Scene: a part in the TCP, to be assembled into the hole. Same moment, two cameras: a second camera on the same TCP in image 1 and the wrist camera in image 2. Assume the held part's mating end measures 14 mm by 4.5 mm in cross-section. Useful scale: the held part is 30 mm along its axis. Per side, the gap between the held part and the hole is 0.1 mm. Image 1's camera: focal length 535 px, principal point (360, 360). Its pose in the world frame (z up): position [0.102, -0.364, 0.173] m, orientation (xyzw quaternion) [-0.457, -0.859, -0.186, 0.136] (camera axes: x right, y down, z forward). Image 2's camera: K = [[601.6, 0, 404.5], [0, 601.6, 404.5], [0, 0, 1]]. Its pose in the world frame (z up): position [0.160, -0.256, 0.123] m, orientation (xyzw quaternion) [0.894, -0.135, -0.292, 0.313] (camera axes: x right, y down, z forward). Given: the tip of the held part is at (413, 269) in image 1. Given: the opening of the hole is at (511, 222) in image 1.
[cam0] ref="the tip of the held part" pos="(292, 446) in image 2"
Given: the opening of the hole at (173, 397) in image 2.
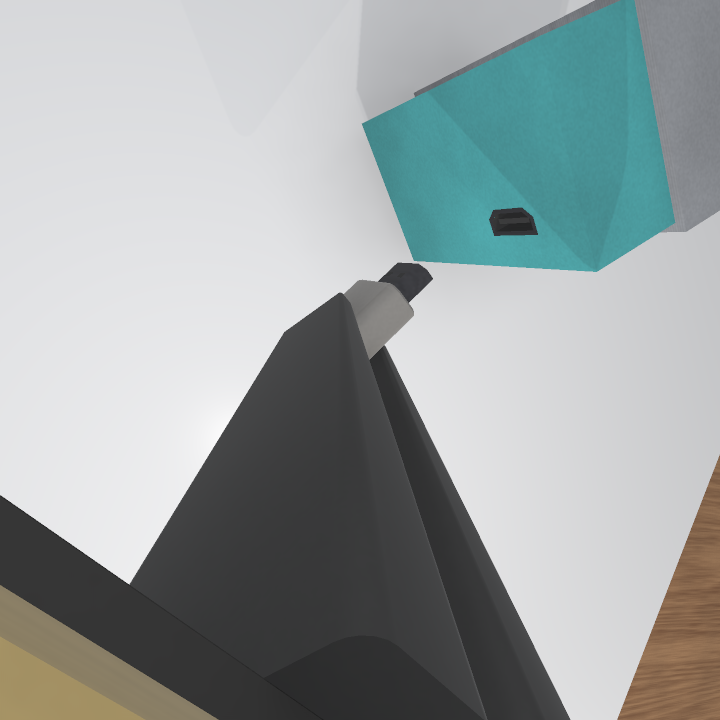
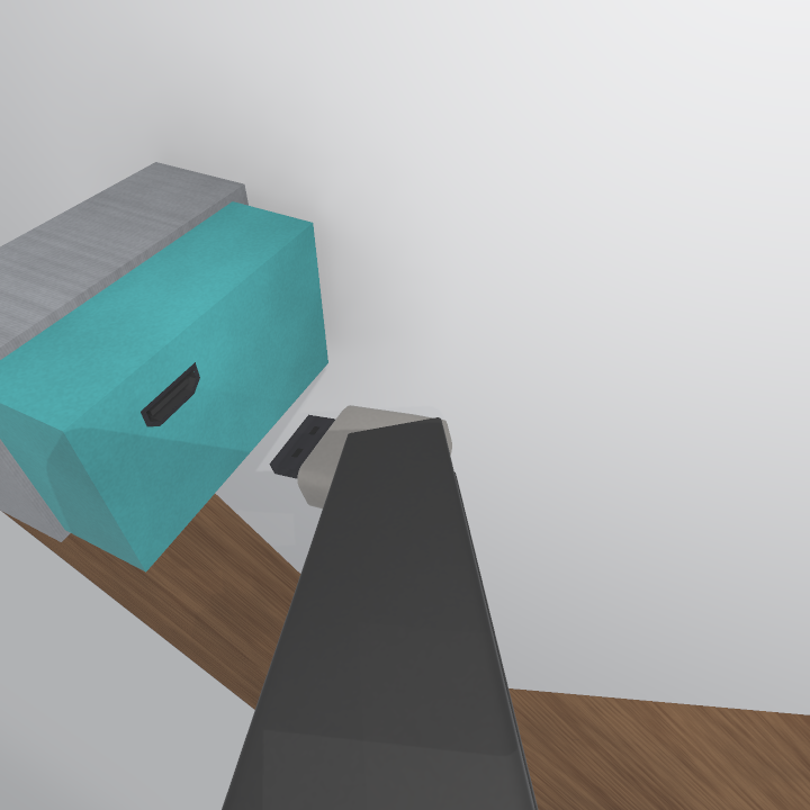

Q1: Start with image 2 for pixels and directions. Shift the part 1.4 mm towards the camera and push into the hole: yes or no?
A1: No. Swing the part's tail end 9 deg down in the image and 12 deg away from the camera, pivoting on its leading end. Then make that move, and slide it straight in.
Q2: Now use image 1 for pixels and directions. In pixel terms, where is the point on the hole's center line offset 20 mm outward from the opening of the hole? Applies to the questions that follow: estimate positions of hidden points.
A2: (447, 257)
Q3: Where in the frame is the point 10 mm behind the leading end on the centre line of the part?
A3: (383, 298)
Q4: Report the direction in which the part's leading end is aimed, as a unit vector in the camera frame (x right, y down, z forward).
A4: [0.71, -0.69, 0.16]
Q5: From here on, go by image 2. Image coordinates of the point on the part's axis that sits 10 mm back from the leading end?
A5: (334, 454)
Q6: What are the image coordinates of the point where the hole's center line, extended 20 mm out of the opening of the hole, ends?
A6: (251, 429)
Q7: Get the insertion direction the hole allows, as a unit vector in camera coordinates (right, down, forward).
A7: [-0.90, -0.32, 0.30]
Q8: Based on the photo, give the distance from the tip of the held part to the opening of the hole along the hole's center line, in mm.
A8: 29.1
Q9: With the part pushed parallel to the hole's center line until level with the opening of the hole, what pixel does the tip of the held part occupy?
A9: (177, 400)
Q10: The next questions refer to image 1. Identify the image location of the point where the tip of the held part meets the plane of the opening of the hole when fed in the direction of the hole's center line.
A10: (507, 217)
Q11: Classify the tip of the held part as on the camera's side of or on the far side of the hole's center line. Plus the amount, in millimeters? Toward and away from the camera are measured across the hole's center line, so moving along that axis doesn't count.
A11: 0.3 mm to the far side
